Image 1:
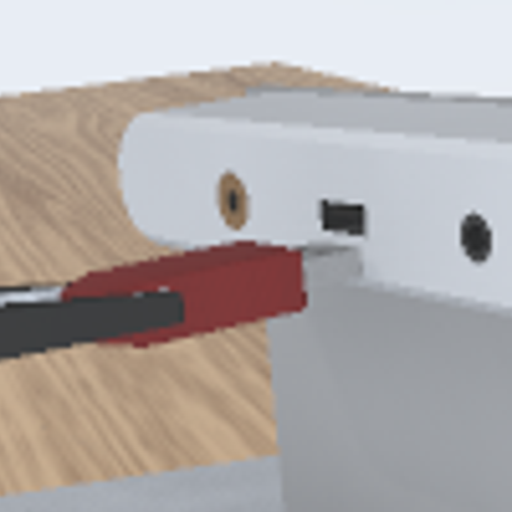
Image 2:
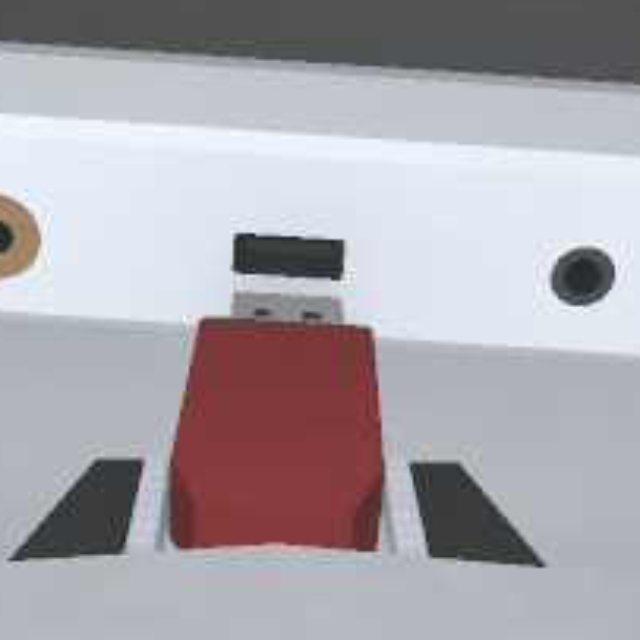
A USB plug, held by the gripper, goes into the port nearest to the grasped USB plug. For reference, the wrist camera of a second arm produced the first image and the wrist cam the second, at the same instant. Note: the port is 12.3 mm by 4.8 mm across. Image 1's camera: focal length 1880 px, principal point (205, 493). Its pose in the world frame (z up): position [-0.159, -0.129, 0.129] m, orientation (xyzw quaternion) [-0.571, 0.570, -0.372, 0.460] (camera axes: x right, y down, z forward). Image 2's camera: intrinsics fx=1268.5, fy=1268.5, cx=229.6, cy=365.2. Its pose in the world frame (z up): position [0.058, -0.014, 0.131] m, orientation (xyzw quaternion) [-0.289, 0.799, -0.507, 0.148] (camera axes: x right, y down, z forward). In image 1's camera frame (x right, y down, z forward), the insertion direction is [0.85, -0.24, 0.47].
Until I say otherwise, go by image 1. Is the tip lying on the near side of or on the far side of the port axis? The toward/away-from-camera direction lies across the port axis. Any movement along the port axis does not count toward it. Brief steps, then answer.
Image 1: tip at (341, 259), port at (343, 218)
Image 2: tip at (287, 312), port at (288, 256)
Let g be the gap along the axis, d the offset away from image 1's camera, and s the offset downward in image 1
s ≈ 6.0 mm
In image 1 it looks 1.5 mm out along the axis: 0.83 g + 0.56 d - 0.01 s = 1.5
In image 2 it looks -0.2 mm across the axis (right is positive): -0.99 d + 0.14 s = -0.2
Solving: g = 1.2 mm, d = 1.1 mm
=> far side

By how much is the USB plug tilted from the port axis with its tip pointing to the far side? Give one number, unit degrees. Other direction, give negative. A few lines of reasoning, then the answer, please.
If it were straight, the USB plug would be seen about 57° from end-on
It's seen about 58° from end-on
Its back end leans 58 - 57 = 1° to the far side, so its tip points to the near side
=> -1

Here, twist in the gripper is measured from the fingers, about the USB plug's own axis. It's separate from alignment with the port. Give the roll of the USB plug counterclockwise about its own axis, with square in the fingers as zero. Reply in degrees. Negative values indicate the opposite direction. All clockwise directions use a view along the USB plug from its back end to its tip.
-3

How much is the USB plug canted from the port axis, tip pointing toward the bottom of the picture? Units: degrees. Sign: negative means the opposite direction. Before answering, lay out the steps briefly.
Tip at (341, 259)
20 mm back along its center line: (230, 283)
If it were straight, that would be at (231, 283)
The difference has a component of 0.5 px toward the bottom of the picture
At about 6.7 px/mm, that's 0.5 / 6.7 = 0.1 mm
Its back end leans asin(0.1 / 20) = 0° that way
=> 0
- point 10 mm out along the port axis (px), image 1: (289, 229)
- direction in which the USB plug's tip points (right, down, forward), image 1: [0.86, -0.24, 0.44]
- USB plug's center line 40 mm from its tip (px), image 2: (274, 508)
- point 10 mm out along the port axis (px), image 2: (288, 292)
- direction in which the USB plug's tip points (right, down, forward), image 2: [0.07, -0.45, 0.89]
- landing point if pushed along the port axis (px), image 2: (287, 307)
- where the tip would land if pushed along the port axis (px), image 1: (347, 257)
